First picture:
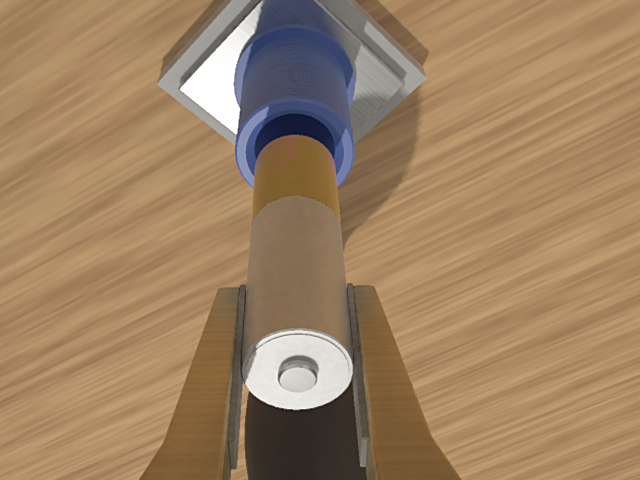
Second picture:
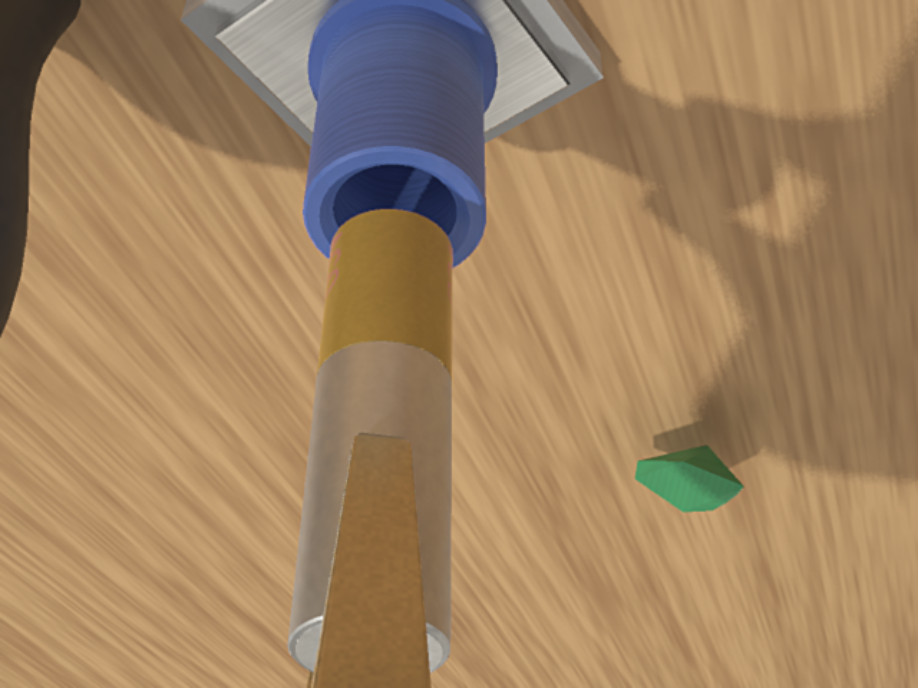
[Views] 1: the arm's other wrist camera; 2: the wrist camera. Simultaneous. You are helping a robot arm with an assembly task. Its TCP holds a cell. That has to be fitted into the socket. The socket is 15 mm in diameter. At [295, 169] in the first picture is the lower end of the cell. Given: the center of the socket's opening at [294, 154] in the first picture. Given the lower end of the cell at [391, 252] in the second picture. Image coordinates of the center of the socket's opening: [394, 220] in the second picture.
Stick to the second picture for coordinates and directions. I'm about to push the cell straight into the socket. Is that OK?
Yes. It's lined up and straight, so guide it straight in.
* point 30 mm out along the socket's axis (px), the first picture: [295, 251]
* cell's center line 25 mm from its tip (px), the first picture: [296, 253]
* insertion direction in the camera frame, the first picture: [-0.03, -0.58, 0.81]
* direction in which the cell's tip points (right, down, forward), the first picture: [-0.03, -0.58, 0.81]
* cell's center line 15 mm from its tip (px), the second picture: [386, 349]
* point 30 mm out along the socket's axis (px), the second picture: [383, 420]
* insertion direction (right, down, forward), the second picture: [0.00, -0.76, 0.66]
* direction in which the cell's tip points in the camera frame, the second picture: [0.00, -0.76, 0.65]
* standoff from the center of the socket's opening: 5.4 mm
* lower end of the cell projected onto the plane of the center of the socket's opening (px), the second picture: [393, 220]
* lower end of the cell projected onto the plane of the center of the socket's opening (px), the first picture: [294, 154]
